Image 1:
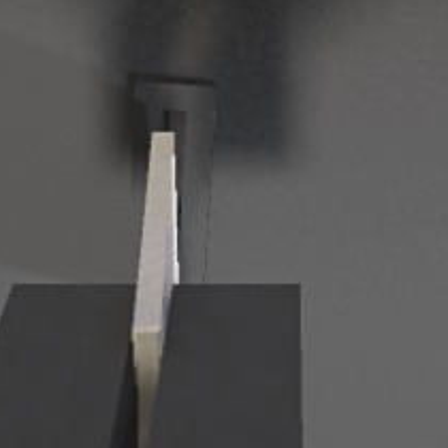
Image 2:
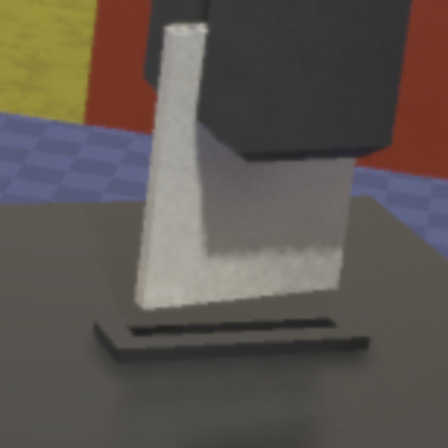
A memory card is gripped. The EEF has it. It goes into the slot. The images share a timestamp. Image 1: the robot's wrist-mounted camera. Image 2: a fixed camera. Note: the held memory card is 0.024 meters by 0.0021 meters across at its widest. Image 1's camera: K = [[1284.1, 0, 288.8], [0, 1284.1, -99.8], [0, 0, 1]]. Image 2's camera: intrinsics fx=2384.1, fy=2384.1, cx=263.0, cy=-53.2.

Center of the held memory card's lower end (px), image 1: (166, 234)
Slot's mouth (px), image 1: (168, 215)
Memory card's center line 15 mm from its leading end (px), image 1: (160, 324)
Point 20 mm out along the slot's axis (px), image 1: (148, 326)
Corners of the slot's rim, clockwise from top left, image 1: (161, 109), (186, 110), (174, 315), (150, 314)
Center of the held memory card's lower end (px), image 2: (237, 295)
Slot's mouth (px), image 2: (234, 327)
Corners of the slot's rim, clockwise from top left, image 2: (126, 327), (329, 317), (338, 327), (134, 336)
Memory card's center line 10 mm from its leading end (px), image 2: (248, 212)
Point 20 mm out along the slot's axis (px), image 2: (256, 156)
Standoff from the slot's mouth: 4 mm
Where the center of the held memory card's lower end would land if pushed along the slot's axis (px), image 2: (233, 327)
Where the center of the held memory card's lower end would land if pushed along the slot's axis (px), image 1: (169, 216)

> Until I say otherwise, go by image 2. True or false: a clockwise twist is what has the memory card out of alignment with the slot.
False

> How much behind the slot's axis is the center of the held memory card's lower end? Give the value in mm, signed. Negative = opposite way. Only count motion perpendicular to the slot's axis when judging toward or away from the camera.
0

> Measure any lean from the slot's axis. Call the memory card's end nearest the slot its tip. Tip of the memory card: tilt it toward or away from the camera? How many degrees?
Toward, 4°

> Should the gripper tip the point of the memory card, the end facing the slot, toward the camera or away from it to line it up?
Toward the camera
